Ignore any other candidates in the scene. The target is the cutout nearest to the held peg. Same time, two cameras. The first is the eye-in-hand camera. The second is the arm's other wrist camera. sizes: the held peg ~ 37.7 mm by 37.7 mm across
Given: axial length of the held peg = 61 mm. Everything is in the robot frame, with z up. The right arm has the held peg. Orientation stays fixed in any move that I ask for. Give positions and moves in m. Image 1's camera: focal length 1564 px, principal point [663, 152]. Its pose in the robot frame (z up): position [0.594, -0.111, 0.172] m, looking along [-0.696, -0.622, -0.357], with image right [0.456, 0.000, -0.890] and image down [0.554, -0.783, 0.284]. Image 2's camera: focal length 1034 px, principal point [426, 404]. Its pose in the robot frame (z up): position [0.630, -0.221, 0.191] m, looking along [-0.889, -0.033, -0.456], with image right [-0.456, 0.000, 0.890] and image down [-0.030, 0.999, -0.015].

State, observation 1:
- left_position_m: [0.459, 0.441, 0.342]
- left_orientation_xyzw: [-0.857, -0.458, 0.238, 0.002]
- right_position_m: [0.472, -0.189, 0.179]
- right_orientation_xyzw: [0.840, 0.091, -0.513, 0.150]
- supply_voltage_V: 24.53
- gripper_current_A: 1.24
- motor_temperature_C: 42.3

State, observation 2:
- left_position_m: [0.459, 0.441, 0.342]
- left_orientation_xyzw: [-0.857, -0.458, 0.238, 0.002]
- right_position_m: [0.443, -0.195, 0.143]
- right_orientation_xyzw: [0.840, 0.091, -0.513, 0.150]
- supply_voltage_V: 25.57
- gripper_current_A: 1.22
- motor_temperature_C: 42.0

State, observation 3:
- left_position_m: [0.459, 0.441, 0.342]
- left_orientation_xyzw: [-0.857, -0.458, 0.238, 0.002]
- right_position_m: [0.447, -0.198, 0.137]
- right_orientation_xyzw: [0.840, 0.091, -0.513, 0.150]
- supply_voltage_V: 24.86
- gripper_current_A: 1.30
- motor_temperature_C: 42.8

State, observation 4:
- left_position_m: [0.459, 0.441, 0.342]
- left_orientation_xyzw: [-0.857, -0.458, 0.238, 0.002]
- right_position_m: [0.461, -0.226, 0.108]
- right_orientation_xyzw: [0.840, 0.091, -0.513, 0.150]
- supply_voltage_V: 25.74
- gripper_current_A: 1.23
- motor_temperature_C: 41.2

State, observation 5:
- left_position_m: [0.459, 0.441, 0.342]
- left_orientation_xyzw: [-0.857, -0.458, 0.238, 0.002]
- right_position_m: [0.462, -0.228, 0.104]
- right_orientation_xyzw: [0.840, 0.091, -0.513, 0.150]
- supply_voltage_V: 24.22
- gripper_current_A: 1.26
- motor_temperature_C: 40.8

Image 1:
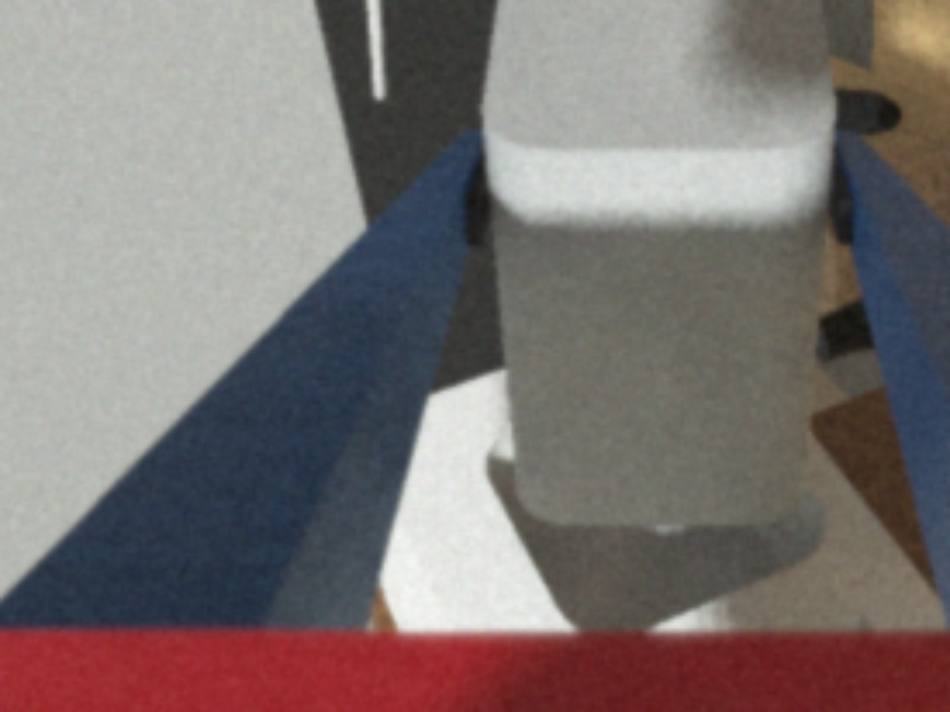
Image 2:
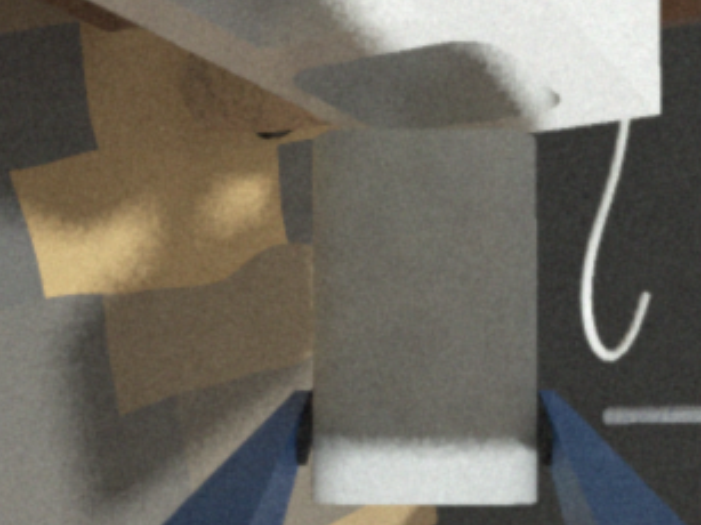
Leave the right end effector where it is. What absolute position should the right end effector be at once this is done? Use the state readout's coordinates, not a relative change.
[0.462, -0.228, 0.104]
